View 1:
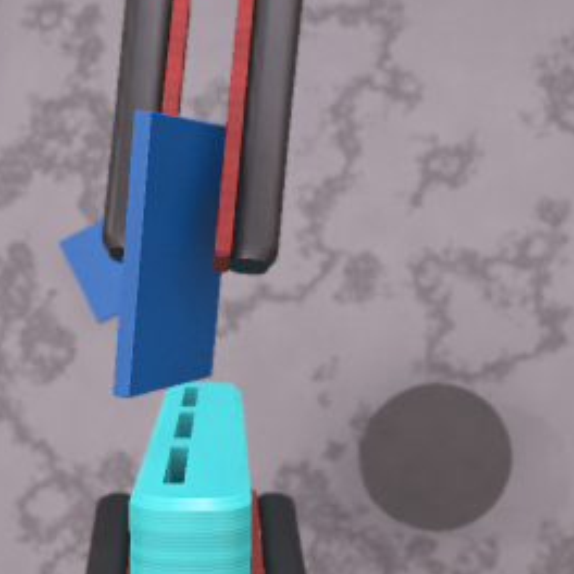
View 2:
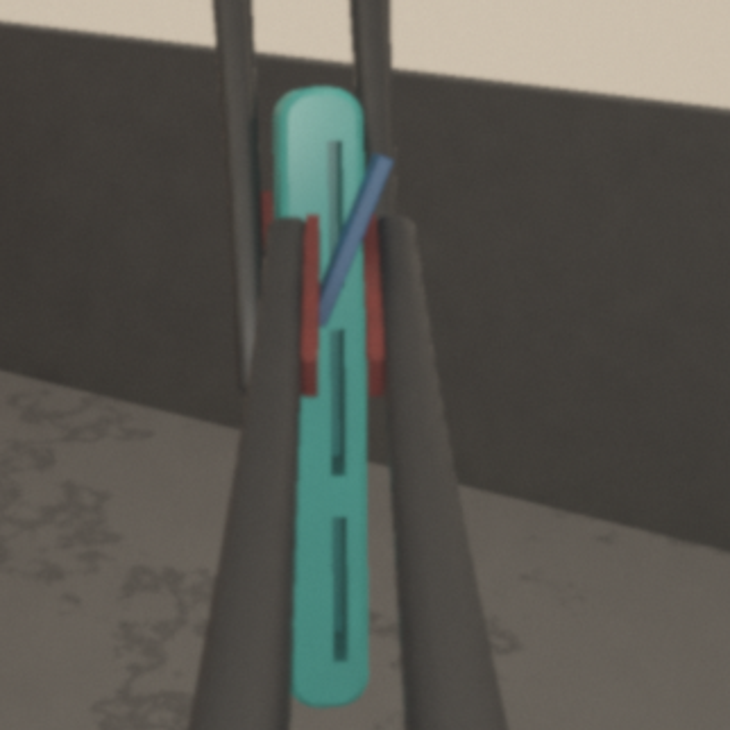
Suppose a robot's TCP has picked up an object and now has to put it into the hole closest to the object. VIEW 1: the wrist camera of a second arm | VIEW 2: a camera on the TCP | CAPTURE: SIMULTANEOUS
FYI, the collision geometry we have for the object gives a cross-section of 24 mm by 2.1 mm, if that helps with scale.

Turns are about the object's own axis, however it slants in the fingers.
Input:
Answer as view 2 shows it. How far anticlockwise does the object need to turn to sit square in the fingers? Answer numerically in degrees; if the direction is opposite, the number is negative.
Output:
+23
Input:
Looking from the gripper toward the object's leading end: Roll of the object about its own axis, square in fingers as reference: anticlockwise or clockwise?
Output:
clockwise
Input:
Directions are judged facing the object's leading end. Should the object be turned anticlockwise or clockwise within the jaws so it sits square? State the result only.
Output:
clockwise
